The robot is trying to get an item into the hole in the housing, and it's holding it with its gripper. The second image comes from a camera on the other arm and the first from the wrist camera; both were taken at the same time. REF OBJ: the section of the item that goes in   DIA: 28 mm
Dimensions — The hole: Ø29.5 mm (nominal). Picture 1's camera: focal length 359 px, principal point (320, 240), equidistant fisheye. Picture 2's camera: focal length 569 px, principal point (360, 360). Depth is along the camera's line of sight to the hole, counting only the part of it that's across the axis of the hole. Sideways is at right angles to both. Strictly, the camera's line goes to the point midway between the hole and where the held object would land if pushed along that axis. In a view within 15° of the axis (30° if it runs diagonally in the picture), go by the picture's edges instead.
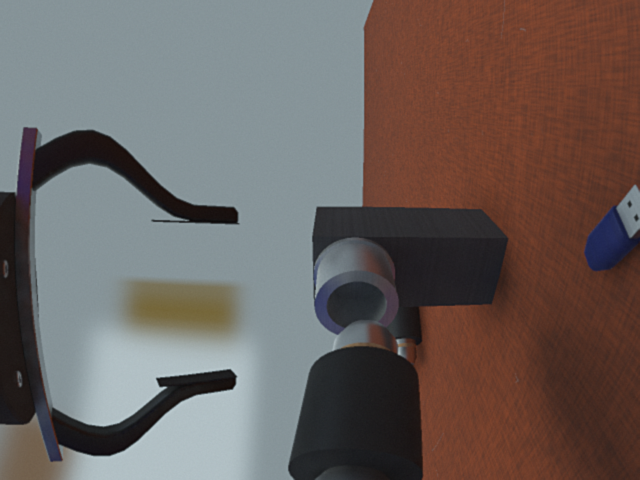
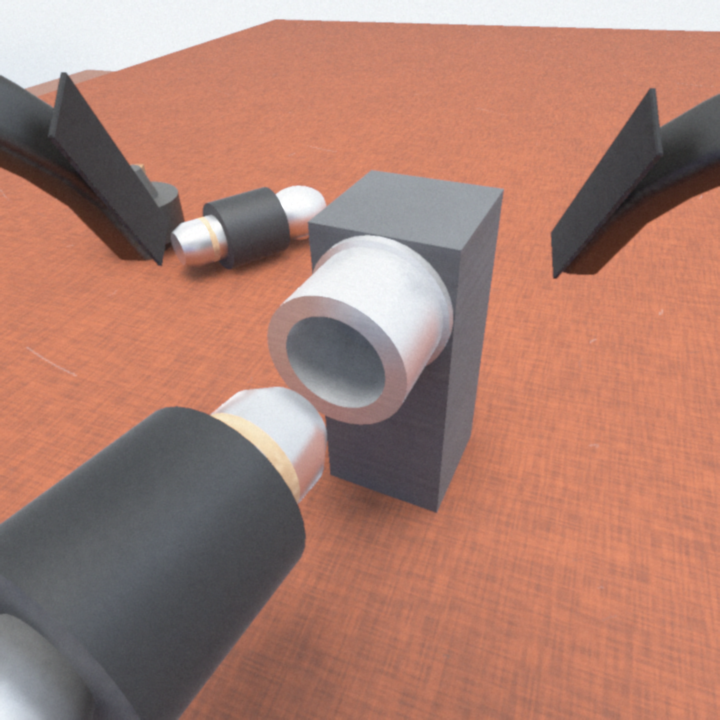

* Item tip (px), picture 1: (366, 336)
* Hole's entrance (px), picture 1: (356, 306)
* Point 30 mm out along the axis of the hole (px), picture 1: (359, 348)
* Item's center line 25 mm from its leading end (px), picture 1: (363, 380)
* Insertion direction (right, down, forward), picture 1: [0.04, -0.44, 0.90]
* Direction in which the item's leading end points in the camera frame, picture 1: [0.14, -0.49, 0.86]
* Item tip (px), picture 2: (291, 423)
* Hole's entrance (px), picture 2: (334, 364)
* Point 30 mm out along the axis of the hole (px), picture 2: (273, 439)
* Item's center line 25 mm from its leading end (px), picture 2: (223, 489)
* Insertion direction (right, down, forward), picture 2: [0.43, -0.57, 0.70]
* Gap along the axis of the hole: 20.7 mm
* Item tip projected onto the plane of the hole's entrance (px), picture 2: (330, 373)
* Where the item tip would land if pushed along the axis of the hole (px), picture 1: (363, 308)
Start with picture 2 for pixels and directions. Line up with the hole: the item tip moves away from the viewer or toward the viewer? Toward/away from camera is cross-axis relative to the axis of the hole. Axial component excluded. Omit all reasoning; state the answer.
Toward
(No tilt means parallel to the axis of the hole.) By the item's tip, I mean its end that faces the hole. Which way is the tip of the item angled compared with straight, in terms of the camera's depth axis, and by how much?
Away from the camera, 3°
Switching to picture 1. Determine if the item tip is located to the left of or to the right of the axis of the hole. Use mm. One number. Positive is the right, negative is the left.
3.4
